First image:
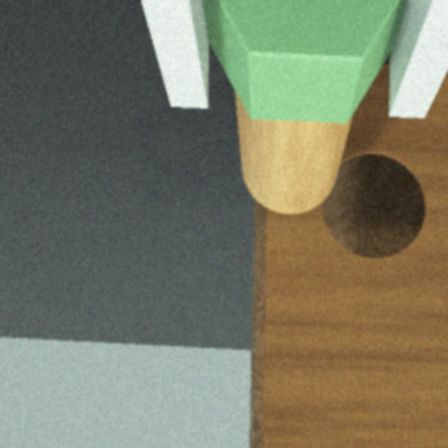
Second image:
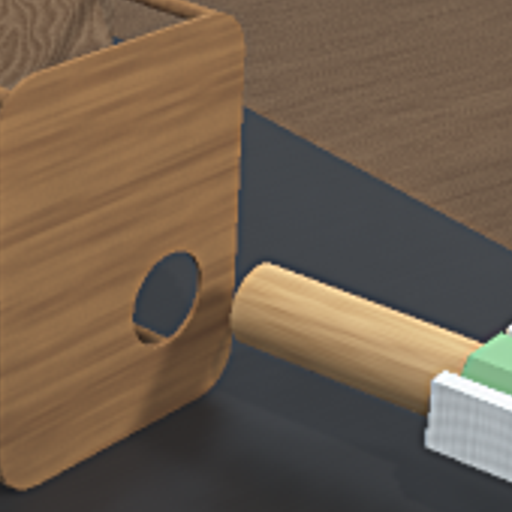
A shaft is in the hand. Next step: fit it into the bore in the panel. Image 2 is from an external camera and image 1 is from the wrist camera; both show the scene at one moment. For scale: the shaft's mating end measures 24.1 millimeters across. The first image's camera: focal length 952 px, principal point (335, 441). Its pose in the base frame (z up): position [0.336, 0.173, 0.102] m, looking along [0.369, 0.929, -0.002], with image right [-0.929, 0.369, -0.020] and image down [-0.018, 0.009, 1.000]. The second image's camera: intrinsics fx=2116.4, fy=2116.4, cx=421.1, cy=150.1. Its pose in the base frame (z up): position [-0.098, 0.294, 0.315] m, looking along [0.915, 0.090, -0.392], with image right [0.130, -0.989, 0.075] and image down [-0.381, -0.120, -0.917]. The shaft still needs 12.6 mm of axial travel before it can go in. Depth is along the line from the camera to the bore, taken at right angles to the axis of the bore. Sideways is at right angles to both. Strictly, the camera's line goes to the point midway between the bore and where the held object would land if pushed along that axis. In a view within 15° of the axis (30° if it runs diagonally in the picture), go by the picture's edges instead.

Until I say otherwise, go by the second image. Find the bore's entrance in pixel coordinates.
(168, 299)
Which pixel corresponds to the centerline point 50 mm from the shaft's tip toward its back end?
(400, 359)
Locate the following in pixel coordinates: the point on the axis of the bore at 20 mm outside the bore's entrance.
(221, 322)
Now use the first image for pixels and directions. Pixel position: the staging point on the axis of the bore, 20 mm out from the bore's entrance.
(387, 185)
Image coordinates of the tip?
(289, 166)
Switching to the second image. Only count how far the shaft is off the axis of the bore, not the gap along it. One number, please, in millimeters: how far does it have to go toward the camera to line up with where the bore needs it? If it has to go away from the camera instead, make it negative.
+22.8 mm
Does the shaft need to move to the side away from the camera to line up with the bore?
No
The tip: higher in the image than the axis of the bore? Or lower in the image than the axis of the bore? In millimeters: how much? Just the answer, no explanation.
Higher, 8.9 mm
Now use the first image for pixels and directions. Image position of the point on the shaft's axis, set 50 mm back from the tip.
(296, 93)
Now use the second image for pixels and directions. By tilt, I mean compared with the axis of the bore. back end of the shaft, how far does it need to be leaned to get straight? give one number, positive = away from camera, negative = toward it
-2°
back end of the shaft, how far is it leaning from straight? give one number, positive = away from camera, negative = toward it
+2°
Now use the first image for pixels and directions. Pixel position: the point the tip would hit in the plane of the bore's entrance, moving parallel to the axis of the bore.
(286, 179)
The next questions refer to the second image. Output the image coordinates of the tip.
(256, 303)
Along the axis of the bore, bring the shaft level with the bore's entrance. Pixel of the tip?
(223, 289)
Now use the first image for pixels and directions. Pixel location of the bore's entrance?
(374, 205)
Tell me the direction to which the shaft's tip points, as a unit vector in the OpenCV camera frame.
[-0.07, 0.00, 1.00]
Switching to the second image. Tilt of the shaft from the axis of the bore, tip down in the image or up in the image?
Down
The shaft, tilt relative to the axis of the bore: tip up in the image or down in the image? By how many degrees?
Down, 2°
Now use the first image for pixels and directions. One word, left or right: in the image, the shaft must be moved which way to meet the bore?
right
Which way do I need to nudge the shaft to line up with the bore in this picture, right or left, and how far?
Right, 24.1 mm
